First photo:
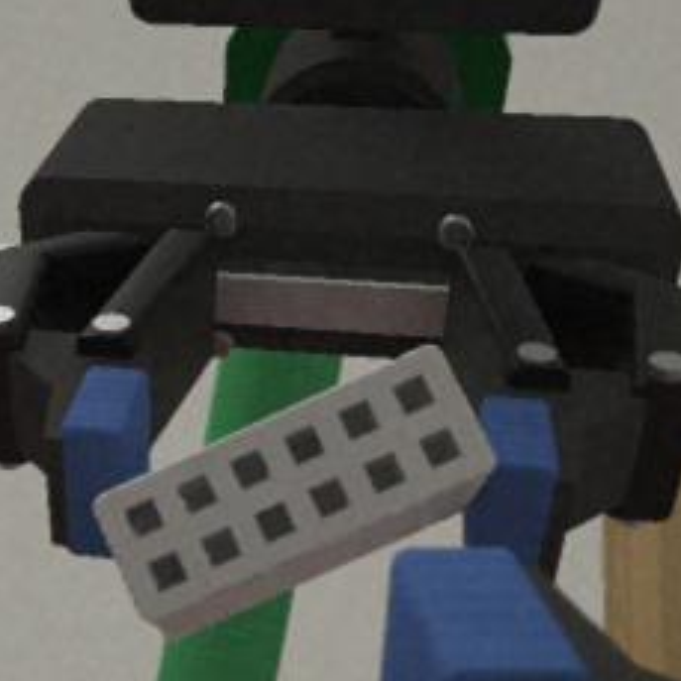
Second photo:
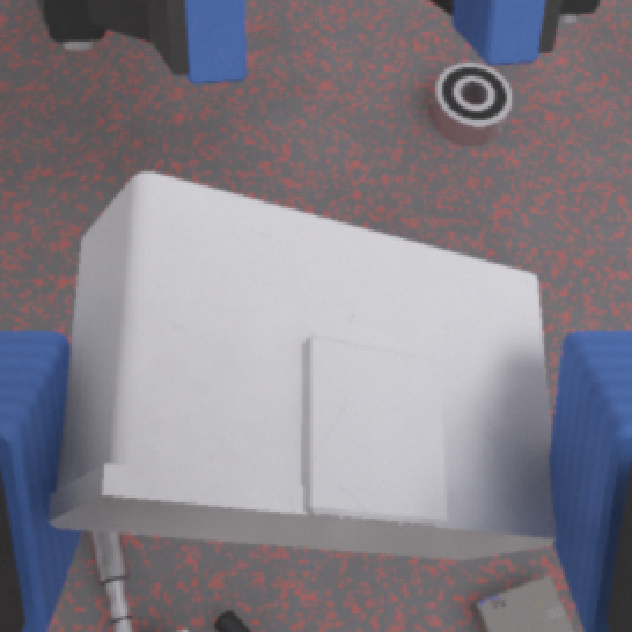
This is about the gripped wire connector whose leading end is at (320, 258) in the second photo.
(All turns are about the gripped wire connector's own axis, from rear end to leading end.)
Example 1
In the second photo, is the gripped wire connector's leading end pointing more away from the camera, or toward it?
away

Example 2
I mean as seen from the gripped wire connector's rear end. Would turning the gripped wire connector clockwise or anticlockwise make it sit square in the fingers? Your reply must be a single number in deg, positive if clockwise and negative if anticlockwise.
-30

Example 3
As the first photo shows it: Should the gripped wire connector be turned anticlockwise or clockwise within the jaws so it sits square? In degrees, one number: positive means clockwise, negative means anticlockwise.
30

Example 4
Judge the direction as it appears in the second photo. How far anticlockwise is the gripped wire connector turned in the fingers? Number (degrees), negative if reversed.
-30
